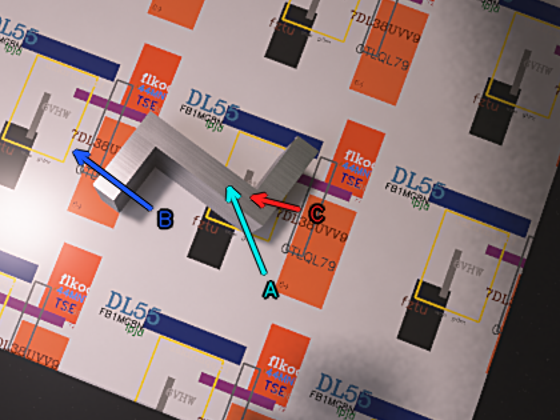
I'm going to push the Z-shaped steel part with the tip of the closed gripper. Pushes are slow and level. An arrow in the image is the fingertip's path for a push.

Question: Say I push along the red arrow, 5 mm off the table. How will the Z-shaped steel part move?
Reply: It slides along with almost no turn.
